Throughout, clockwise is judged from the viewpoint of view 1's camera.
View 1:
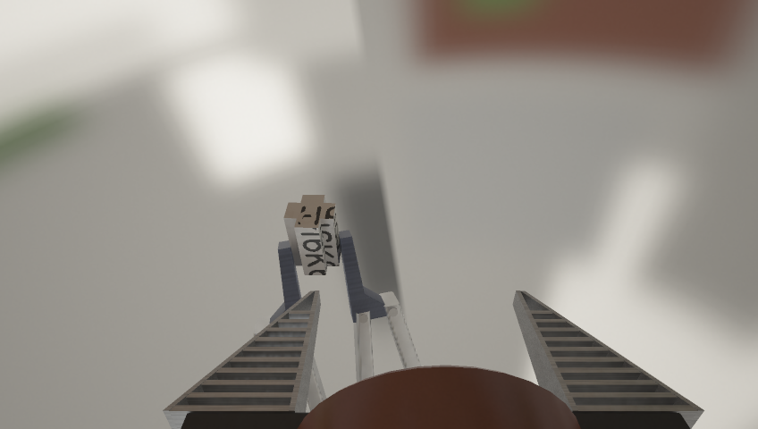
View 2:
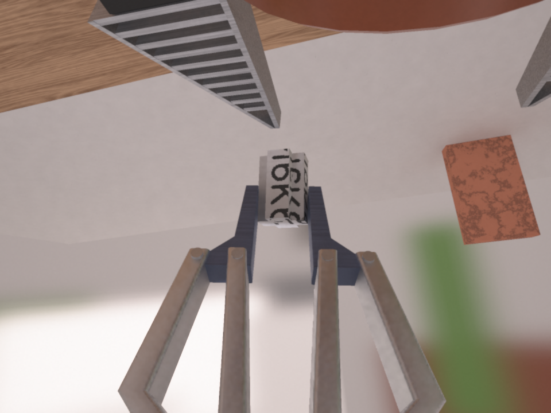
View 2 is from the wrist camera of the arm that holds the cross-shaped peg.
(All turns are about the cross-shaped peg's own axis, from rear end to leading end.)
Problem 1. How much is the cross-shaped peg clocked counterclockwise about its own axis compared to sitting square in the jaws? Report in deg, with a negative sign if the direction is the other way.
-15

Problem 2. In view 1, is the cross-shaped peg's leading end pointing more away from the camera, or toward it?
toward
